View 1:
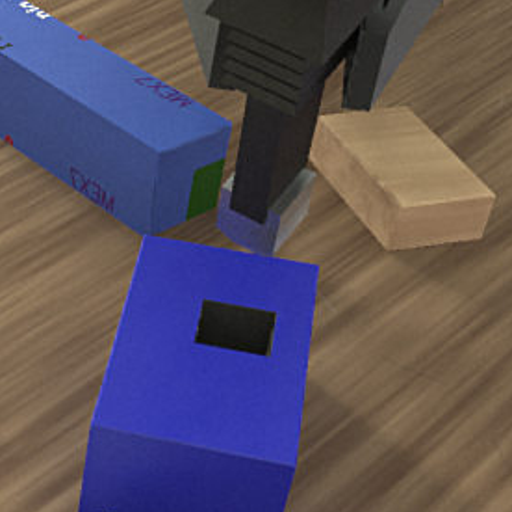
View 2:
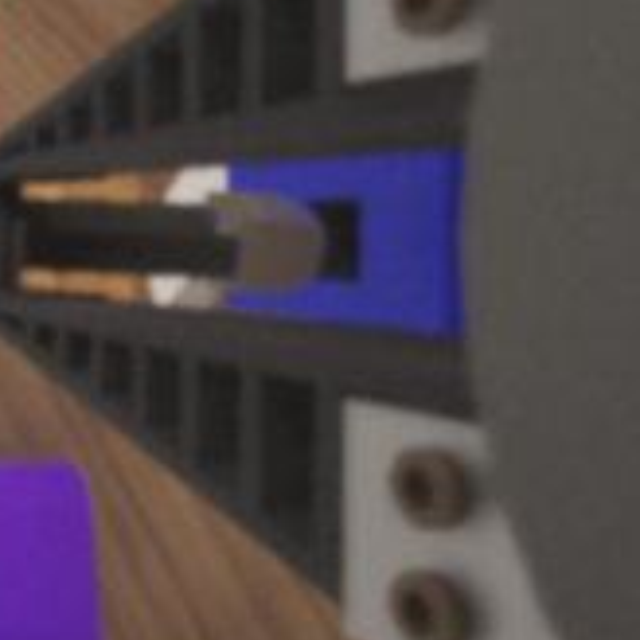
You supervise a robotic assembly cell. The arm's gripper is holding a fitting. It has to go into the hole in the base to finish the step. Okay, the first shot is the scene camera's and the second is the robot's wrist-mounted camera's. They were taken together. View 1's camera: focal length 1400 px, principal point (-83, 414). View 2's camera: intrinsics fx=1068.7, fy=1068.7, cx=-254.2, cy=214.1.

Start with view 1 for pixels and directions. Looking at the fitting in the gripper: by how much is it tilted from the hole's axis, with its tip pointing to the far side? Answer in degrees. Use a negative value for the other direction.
+16

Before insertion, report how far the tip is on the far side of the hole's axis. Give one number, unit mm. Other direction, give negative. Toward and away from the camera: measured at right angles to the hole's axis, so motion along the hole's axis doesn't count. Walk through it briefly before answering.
View 1: tip at (258, 237), hole at (236, 327)
View 2: tip at (316, 243), hole at (333, 239)
Let g be the gap along the axis, d the offset away from view 1's camera, and s the offset to the right in view 1
s ≈ 0.4 mm
In view 1 it looks 16.4 mm out along the axis: 0.8 g + 0.6 d = 16.4
In view 2 it looks 2.3 mm out along the axis: 0.83 g - 0.55 d + 0.01 s = 2.3
Solving: g = 11.1 mm, d = 12.6 mm
Final answer: +12.6

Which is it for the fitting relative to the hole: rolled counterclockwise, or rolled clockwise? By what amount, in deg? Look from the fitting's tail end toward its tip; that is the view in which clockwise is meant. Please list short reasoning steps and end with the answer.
Across its tip, its midline runs from (242, 229) to (274, 245)
Matched to the hole, that would run from (239, 234) to (276, 240)
So it's rolled about 24° clockwise
Final answer: Clockwise, 24°

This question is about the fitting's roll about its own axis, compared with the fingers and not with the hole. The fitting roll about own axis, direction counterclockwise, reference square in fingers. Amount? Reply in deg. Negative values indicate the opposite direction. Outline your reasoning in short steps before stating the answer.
Across its tip, its midline runs from (242, 229) to (274, 245)
Square in the fingers, that would run from (239, 234) to (276, 240)
So it's rolled about 23° clockwise
Final answer: -23

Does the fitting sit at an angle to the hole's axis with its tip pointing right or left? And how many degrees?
Right, 1°

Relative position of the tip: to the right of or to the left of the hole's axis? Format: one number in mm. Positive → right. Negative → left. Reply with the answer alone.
+0.4

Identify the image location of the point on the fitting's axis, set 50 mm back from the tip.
(299, 21)

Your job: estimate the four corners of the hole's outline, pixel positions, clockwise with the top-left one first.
(204, 299), (276, 312), (269, 356), (194, 342)

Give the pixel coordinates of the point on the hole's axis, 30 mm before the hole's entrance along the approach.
(267, 182)

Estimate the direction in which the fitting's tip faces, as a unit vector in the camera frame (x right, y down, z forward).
[0.08, 0.54, 0.84]

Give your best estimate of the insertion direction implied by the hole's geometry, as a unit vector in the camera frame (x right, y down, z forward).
[-0.02, 0.75, 0.67]

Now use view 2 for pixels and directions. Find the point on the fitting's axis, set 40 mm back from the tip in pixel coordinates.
(37, 233)

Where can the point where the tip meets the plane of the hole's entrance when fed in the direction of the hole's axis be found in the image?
(387, 244)

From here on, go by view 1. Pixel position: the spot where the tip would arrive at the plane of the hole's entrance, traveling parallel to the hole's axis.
(247, 287)

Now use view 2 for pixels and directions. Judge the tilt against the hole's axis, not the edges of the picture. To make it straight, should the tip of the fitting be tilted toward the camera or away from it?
The tip should be tilted 16° away from the camera.

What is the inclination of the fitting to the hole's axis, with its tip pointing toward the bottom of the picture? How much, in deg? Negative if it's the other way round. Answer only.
+1
